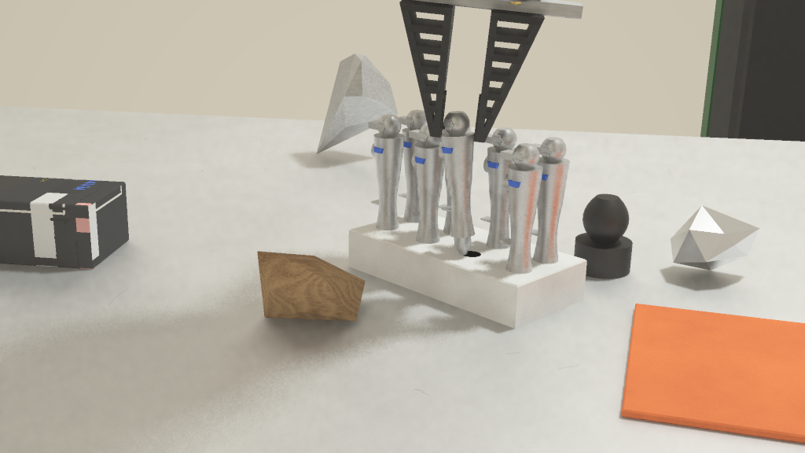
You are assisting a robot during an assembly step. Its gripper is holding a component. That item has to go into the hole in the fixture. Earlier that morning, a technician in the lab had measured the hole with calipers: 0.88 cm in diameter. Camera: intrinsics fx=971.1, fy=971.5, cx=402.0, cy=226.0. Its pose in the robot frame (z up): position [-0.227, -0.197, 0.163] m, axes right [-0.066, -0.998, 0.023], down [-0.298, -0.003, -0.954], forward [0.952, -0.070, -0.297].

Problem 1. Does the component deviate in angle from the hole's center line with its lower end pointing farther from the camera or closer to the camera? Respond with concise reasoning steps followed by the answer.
Lower end at (463, 253)
50 mm back along its center line: (457, 145)
If it were straight, that would be at (468, 146)
The difference has a component of 0.9 px farther from the camera
At about 0.49 px/mm, that's 0.9 / 0.49 = 1.8 mm
Its top leans asin(1.8 / 50) = 2° that way, so its lower end points closer to the camera
So: closer
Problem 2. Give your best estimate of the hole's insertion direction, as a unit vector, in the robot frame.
[0.00, 0.00, -1.00]
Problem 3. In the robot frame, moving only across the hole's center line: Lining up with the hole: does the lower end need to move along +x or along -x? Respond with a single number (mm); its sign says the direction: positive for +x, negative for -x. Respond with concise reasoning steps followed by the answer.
Move right ≈ 3.7 mm, along [-0.14, -0.99, 0.00]
Move farther from the camera ≈ 1.9 mm, along [0.99, -0.14, 0.00]
x: 3.7 × -0.14 + 1.9 × 0.99 = 1.4 mm
So: 1.4
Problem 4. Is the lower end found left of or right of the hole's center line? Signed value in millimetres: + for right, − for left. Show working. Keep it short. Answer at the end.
Lower end at (463, 253), hole at (471, 254)
Gap along the axis ≈ 0.5 mm
Pushed straight in, it lands at (463, 255)
Its miss has a component of 8.2 px left
Scale that way ≈ 2.2 px/mm
Offset = 8.2 / 2.2 = 3.7 mm
So: -3.7
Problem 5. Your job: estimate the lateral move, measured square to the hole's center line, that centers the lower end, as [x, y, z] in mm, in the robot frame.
[1.4, -4.0, 0.0]
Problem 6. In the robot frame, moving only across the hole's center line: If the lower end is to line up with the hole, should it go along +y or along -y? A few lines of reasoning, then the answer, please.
Move right ≈ 3.7 mm, along [-0.14, -0.99, 0.00]
Move farther from the camera ≈ 1.9 mm, along [0.99, -0.14, 0.00]
y: 3.7 × -0.99 + 1.9 × -0.14 = -3.9 mm
So: -y
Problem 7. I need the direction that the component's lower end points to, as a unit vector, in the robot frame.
[-0.05, -0.08, -1.00]
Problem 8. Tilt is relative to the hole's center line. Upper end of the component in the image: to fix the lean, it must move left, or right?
right
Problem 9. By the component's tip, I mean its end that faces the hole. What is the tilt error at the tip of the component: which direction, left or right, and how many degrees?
Right, 5°
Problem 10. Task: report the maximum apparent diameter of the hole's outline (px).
19 px
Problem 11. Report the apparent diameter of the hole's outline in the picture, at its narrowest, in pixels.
6 px
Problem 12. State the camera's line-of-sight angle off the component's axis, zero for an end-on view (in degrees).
73°
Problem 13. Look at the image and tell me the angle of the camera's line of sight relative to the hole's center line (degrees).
71°
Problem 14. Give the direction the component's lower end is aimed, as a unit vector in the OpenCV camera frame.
[0.06, 0.96, 0.25]
